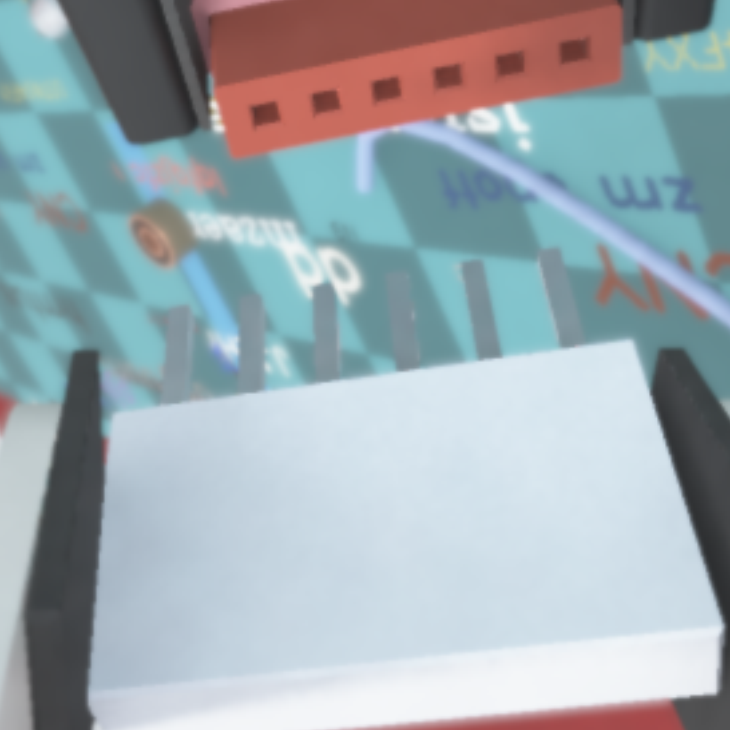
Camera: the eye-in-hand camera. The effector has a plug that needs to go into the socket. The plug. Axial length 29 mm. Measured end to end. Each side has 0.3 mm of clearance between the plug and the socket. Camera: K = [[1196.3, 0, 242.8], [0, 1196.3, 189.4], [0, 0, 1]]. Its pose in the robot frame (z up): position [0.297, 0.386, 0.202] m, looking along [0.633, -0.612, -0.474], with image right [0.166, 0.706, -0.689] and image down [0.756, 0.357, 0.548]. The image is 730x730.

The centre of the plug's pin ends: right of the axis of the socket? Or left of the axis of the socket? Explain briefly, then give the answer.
Leading end at (360, 285), socket at (418, 84)
Gap along the axis ≈ 21.4 mm
Pushed straight in, it lands at (327, 104)
Its miss has a component of 93.3 px left
Scale that way ≈ 12.29 px/mm
Offset = 93.3 / 12.29 = 7.6 mm
Answer: left
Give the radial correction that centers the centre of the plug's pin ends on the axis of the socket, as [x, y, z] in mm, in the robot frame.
[-0.4, 5.1, -5.6]
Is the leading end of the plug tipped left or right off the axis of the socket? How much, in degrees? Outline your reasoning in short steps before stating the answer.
Leading end at (360, 285)
20 mm back along its center line: (382, 538)
If it were straight, that would be at (407, 535)
The difference has a component of 24.1 px left
At about 17.96 px/mm, that's 24.1 / 17.96 = 1.3 mm
Its tail end leans asin(1.3 / 20) = 4° that way, so its leading end points right
Answer: right, 4°
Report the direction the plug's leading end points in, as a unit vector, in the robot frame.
[0.00, -0.69, -0.73]
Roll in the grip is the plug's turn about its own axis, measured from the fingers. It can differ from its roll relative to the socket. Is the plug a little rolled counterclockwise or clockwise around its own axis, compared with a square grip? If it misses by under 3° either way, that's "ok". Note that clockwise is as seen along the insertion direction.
counterclockwise
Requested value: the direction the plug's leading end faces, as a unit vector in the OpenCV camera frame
[0.01, -0.64, 0.77]
